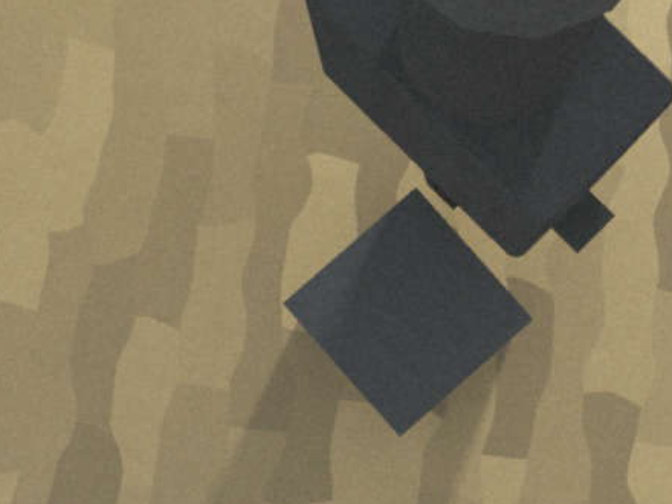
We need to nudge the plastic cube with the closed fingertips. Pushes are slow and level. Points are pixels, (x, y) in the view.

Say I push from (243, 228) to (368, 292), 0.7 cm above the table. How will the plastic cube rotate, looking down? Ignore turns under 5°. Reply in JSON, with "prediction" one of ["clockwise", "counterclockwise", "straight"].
{"prediction": "straight"}
